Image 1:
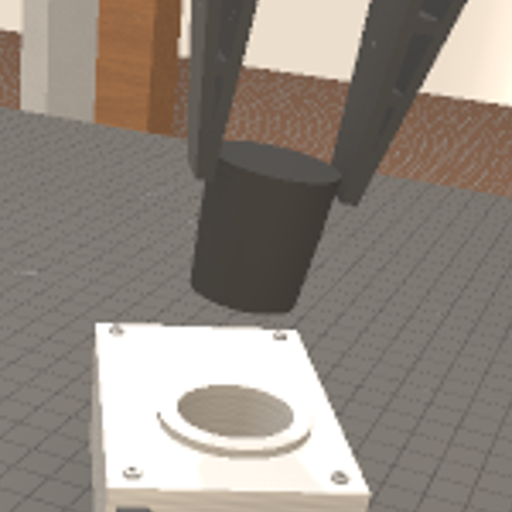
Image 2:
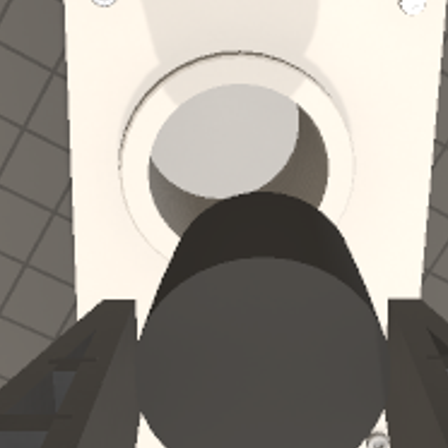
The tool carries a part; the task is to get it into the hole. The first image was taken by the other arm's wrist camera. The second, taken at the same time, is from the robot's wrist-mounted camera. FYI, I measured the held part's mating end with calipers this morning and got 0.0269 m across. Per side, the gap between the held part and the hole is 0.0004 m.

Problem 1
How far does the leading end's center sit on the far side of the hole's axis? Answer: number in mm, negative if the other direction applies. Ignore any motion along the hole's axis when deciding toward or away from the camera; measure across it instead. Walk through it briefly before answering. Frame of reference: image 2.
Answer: Image 2: leading end at (262,278), hole at (239,173)
Image 1: leading end at (242,292), hole at (235,410)
Let g be the gap along the axis, d the offset away from image 2's camera, and s the offset to the right in image 2
s ≈ -1.9 mm
In image 2 it looks 14.3 mm out along the axis: 0.31 g + 0.95 d + 0.02 s = 14.3
In image 1 it looks 26.5 mm out along the axis: 0.9 g + 0.38 d - 0.23 s = 26.5
Solving: g = 26.2 mm, d = 6.5 mm
Final answer: 6.5
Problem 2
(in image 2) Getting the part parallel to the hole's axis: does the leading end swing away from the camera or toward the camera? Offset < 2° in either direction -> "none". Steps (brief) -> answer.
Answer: Leading end at (262,278)
20 mm back along its center line: (263,340)
If it were straight, that would be at (284,341)
The difference has a component of 7.0 px toward the camera
At about 7.51 px/mm, that's 7.0 / 7.51 = 0.9 mm
Its tail end leans asin(0.9 / 20) = 3° that way, so its leading end points away from the camera
Final answer: toward
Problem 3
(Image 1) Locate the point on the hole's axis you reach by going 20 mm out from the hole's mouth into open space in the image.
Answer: (245,330)
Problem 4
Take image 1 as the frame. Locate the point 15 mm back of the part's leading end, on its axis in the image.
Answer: (259,228)
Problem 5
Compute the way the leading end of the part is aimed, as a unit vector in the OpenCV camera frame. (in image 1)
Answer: [-0.18, 0.83, 0.53]
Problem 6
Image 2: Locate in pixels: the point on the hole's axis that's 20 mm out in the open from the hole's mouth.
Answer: (255,215)
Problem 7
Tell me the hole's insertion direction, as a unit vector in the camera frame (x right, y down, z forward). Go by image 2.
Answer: [-0.19, -0.40, 0.89]
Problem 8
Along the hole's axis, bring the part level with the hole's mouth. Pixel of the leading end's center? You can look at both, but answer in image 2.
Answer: (241,214)
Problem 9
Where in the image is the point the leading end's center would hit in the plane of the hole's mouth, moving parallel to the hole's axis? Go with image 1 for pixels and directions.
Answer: (230,397)
